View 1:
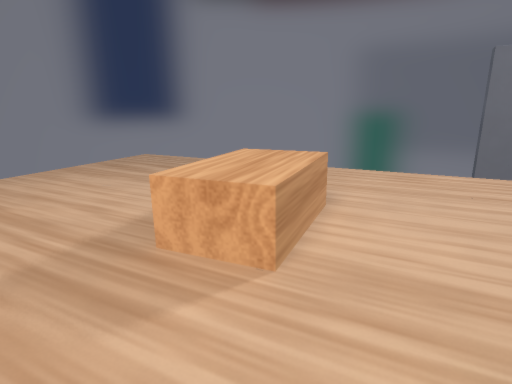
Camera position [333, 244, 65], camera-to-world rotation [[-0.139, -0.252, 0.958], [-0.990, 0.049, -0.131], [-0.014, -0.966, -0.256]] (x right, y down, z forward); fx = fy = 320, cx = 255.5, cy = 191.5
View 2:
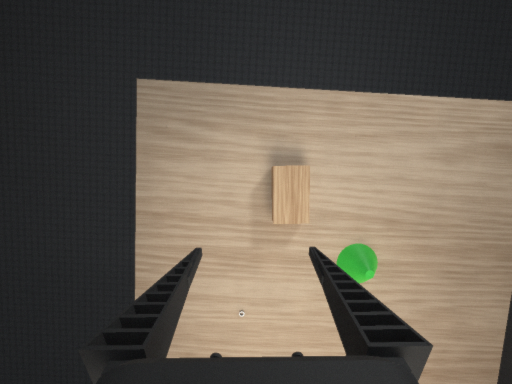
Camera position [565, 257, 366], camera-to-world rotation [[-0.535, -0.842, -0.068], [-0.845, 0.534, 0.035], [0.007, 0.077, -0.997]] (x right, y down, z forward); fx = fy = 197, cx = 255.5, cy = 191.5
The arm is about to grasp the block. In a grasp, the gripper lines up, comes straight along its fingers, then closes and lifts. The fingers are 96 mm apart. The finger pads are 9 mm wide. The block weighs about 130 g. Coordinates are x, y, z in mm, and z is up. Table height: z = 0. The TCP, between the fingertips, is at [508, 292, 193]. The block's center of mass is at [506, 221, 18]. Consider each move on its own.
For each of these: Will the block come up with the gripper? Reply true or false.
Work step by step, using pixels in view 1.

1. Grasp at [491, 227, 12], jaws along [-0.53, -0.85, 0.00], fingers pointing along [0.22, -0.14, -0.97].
Open fingertips: [173, 202] and [340, 223]
Their height above the table: 12 mm
Way in: clear.
The fingers overlap it by 26 mm from their tips.
Width at the pads: 60 mm
Once gripped, the pads press on it head-on.
Weight: about 130 g
Center of mass: [255, 192]
The pads can hold that.
Answer: true

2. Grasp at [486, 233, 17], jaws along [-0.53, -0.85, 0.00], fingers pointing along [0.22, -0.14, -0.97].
Open fingertips: [161, 196] and [334, 217]
Their height above the table: 17 mm
Way in: clear.
The fingers overlap it by 21 mm from their tips.
Width at the pads: 60 mm
Once gripped, the pads press on it head-on.
Weight: about 130 g
Center of mass: [255, 192]
The pads can hold that.
Answer: true

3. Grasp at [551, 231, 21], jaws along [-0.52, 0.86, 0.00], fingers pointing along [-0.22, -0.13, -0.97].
Open fingertips: [166, 184] and [281, 164]
Their height above the table: 21 mm
Way in: clear.
The fingers overlap it by 16 mm from their tips.
They meet a corner or a slope.
That's too steep for friction to hold.
Answer: false

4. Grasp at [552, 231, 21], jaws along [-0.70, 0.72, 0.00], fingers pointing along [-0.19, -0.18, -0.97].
Open fingertips: [175, 186] and [270, 163]
Their height above the table: 21 mm
Way in: clear.
The fingers overlap it by 15 mm from their tips.
They only catch its edge, so the first finger pushes it aside.
Answer: false

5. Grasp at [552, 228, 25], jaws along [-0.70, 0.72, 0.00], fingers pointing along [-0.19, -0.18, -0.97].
Open fingertips: [181, 179] and [275, 158]
Their height above the table: 25 mm
Way in: clear.
The fingers overlap it by 12 mm from their tips.
They meet a corner or a slope.
That's too steep for friction to hold.
Answer: false

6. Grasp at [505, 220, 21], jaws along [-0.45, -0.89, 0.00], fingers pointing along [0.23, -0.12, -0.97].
Open fingertips: [181, 183] and [344, 194]
Their height above the table: 21 mm
Way in: clear.
The fingers overlap it by 17 mm from their tips.
Width at the pads: 61 mm
Once gripped, the pads press on it about 5° from head-on.
Weight: about 130 g
Center of mass: [255, 192]
The pads can hold that.
Answer: true

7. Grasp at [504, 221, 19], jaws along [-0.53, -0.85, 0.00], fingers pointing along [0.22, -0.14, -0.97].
Open fingertips: [184, 184] and [343, 200]
Their height above the table: 19 mm
Way in: clear.
The fingers overlap it by 18 mm from their tips.
Width at the pads: 60 mm
Once gripped, the pads press on it head-on.
Weight: about 130 g
Center of mass: [255, 192]
The pads can hold that.
Answer: true

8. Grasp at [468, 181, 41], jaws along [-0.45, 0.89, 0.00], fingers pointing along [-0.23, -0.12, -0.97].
Open fingertips: [268, 173] and [412, 150]
Their height above the table: 41 mm
Way in: clear.
Between the pads: nothing. They close 5 mm short of it.
Answer: false
